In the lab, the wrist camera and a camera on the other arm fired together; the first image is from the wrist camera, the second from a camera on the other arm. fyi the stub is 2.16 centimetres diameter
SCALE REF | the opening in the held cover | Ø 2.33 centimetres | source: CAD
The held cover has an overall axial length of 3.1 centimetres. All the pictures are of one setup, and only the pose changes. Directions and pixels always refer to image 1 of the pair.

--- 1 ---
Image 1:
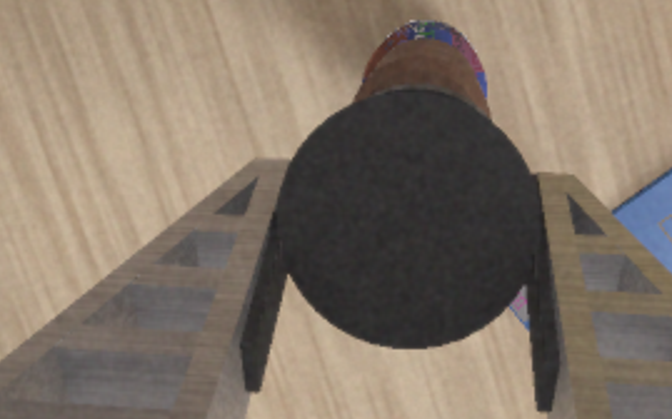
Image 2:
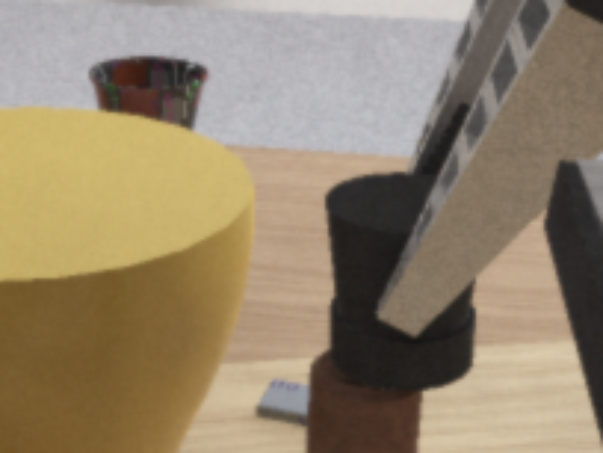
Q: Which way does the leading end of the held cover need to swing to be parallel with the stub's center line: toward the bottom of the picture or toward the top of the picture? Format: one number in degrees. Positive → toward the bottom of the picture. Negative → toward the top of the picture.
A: -2
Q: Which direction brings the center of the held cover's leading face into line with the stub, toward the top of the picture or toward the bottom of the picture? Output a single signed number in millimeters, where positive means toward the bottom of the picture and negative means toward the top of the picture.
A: -6.1
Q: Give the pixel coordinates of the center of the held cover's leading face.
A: (417, 175)
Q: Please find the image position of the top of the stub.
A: (419, 130)
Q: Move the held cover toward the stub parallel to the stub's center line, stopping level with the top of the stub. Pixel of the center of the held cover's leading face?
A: (417, 171)

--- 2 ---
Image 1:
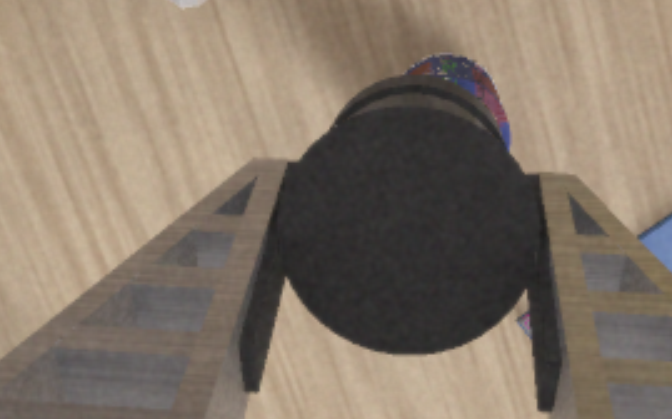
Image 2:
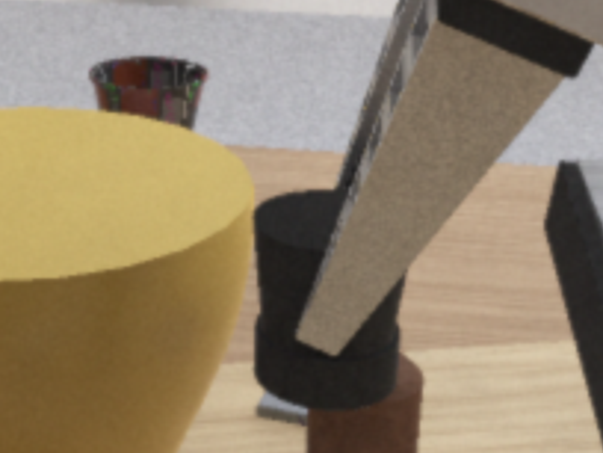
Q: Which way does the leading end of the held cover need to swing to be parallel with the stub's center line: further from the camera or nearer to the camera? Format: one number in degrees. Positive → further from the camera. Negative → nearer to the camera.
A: 0
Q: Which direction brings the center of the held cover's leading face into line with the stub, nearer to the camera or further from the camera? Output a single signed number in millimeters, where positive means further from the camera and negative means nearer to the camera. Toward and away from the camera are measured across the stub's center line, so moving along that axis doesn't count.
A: 7.8
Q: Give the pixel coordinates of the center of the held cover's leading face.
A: (414, 165)
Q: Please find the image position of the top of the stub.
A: (450, 217)
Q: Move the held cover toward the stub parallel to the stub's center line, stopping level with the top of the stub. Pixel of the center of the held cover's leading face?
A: (414, 164)
